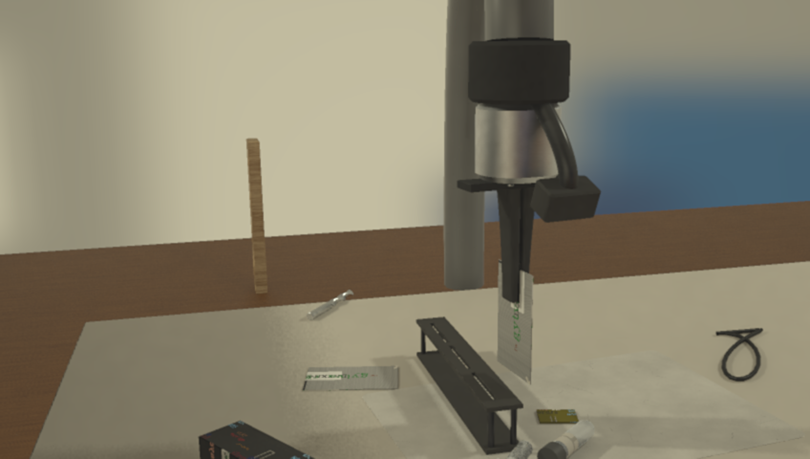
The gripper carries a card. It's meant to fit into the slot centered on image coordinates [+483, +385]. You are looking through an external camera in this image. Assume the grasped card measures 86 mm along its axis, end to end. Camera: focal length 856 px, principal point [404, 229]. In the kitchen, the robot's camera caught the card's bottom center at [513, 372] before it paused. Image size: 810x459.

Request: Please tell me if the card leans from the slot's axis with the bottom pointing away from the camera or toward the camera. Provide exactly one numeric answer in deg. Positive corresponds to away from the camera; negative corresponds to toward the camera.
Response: 0
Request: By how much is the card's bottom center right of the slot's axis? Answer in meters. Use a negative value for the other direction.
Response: 0.023
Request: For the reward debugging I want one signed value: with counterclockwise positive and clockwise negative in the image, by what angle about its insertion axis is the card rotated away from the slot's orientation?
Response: 8°
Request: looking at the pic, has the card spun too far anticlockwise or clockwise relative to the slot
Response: anticlockwise
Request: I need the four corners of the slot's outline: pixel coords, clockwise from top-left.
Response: [471, 372], [474, 371], [497, 398], [493, 399]
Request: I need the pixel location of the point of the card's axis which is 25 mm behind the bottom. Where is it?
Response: [514, 342]
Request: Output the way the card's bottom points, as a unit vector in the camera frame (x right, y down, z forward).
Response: [0.01, 0.98, 0.21]
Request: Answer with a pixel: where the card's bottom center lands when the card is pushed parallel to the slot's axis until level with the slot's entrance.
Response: [513, 383]
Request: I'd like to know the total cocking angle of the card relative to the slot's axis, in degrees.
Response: 0
